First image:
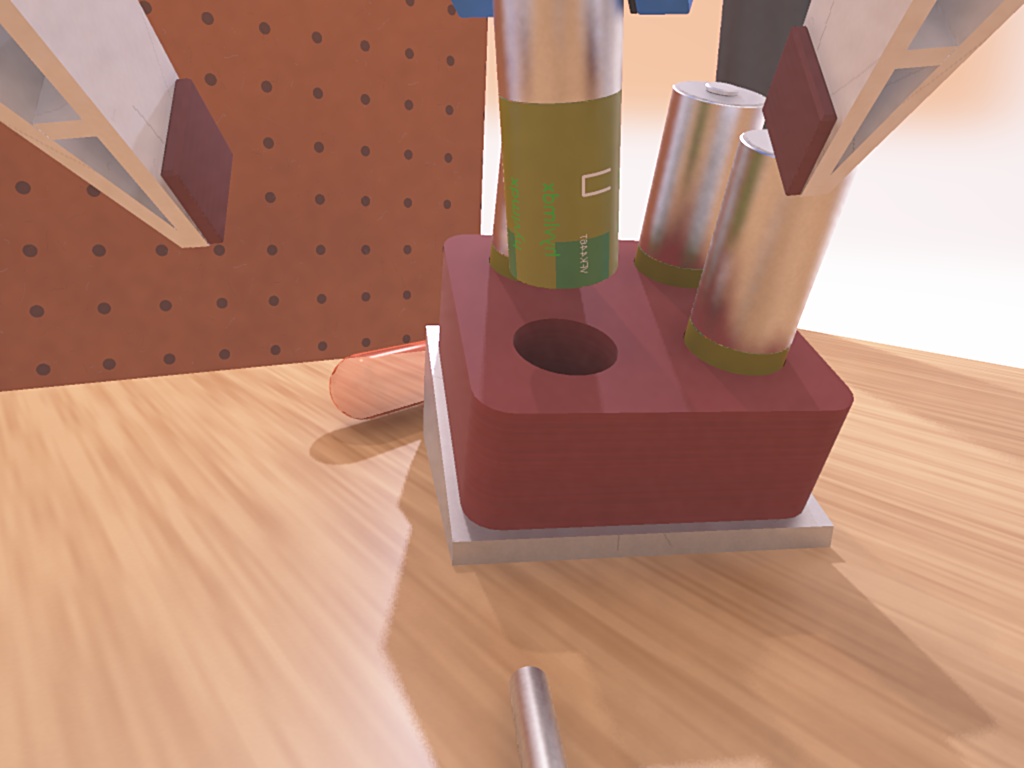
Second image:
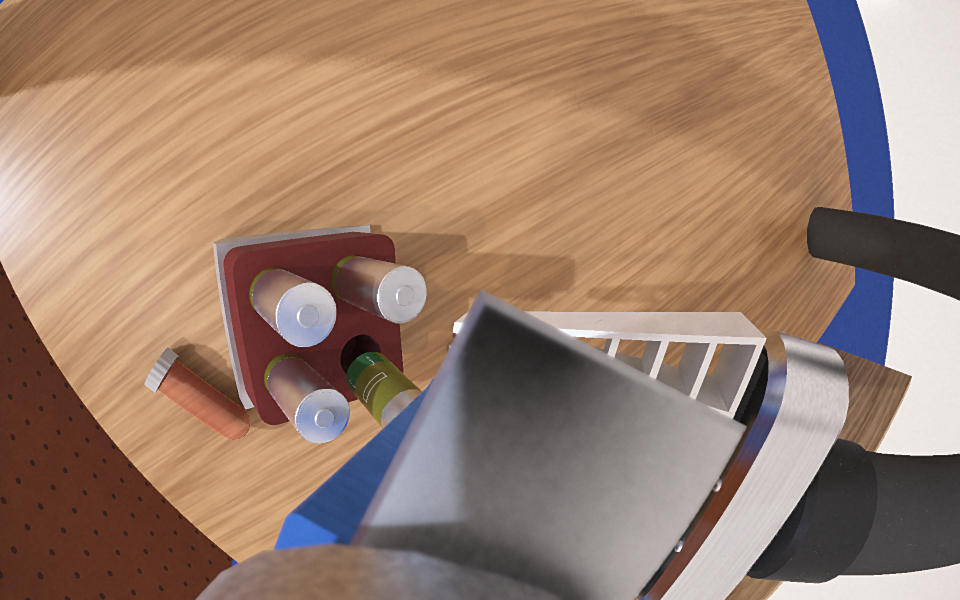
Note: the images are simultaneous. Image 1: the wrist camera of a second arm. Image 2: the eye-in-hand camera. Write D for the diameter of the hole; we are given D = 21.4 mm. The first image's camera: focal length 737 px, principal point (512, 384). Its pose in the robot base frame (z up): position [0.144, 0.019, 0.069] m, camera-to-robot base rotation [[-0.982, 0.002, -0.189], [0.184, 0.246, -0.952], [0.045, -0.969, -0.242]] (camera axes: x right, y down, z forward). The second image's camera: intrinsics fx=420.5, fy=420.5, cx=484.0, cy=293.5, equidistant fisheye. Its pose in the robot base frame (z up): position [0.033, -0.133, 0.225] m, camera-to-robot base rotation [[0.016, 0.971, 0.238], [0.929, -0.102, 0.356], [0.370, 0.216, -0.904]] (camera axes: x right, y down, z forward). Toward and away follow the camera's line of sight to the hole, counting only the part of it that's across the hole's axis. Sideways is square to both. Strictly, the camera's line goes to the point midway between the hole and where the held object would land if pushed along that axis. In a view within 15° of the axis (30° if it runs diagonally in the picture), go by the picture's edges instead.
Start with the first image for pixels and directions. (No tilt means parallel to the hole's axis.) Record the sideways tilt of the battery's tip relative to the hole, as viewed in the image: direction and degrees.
Right, 9.6°
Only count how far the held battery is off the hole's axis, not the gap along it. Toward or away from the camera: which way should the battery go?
Toward the camera
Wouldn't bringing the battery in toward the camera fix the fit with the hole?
Yes
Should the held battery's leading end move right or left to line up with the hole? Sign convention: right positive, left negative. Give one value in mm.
+3.0
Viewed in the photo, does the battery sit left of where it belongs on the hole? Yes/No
Yes
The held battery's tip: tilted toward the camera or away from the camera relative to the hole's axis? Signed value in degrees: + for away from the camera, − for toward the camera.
-0.5
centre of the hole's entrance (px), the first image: (565, 345)
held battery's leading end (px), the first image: (563, 266)
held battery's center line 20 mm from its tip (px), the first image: (561, 163)
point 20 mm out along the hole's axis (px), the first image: (581, 254)
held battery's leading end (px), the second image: (368, 373)
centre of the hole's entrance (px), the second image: (361, 356)
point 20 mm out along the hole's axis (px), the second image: (382, 370)
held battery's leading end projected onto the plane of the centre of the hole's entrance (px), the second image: (353, 362)
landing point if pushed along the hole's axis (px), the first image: (552, 333)
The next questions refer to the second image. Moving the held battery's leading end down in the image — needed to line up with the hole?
no
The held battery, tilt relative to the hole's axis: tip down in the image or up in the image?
up
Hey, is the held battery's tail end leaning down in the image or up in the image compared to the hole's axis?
down
